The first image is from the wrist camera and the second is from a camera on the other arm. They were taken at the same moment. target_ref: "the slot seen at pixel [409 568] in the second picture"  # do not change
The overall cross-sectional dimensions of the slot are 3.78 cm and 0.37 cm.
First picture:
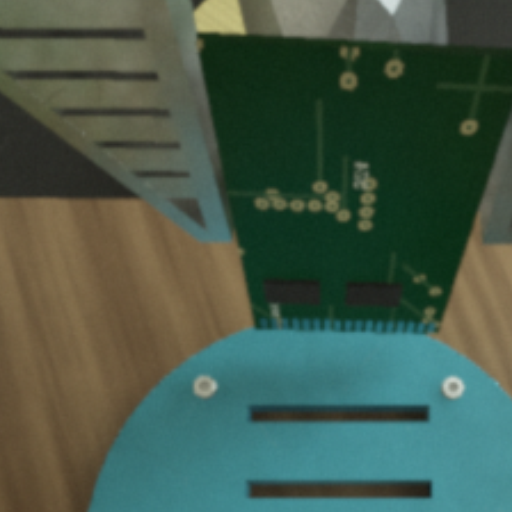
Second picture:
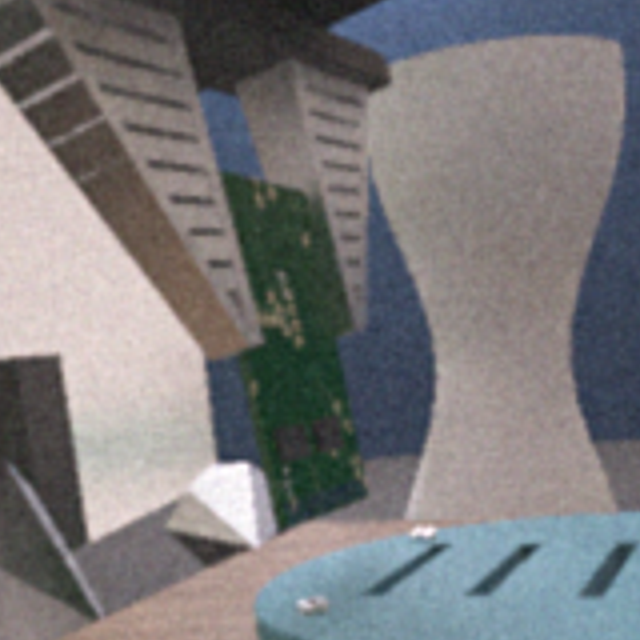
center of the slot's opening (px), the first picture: (339, 413)
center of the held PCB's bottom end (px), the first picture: (347, 329)
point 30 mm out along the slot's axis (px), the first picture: (337, 356)
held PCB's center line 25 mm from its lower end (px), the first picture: (352, 235)
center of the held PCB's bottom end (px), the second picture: (327, 513)
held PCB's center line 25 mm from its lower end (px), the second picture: (294, 362)
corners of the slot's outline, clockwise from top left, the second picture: (358, 596), (433, 544), (453, 544), (381, 596)
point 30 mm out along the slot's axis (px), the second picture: (396, 378)
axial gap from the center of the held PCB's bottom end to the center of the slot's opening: 8.9 mm
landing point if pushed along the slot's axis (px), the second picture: (332, 566)
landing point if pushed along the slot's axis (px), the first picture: (346, 347)
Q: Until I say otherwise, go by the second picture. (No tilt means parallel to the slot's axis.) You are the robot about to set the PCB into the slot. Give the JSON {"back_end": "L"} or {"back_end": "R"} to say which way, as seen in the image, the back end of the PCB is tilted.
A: {"back_end": "L"}
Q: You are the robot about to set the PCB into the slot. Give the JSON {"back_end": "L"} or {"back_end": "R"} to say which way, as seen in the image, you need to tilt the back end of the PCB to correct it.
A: {"back_end": "R"}
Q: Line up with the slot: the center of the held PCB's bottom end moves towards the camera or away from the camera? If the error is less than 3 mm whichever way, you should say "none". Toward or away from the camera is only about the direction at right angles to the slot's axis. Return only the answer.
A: towards
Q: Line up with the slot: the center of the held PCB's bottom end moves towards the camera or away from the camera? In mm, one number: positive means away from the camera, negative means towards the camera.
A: -6.8
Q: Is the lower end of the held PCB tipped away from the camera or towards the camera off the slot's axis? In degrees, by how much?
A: 5° towards
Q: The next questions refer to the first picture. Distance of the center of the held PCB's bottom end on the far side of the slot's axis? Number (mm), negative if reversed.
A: 14.4
